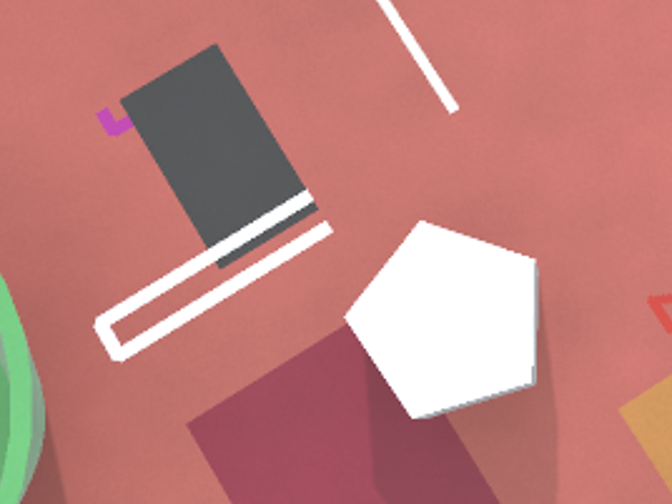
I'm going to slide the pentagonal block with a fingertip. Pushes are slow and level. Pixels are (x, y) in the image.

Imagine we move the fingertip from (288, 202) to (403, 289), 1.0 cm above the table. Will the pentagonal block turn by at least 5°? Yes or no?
No
